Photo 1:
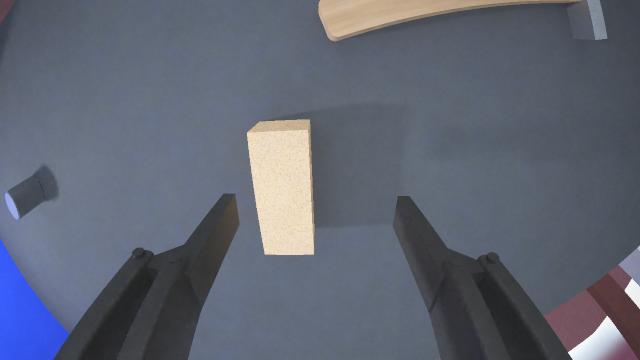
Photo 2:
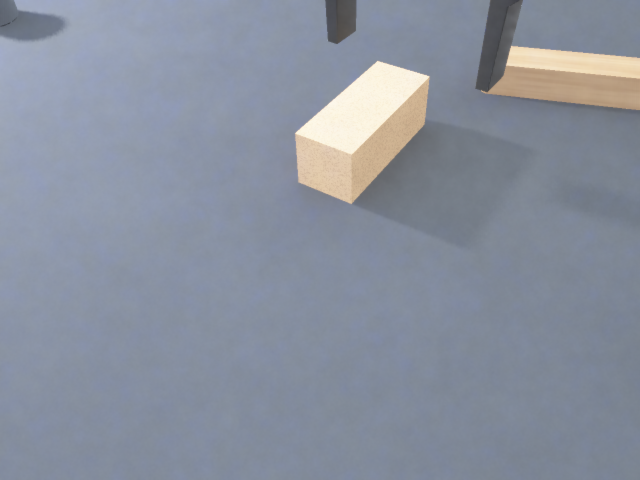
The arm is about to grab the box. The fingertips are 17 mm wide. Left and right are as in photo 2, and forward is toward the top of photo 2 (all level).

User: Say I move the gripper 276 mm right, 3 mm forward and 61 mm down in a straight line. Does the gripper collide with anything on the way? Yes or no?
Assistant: Yes
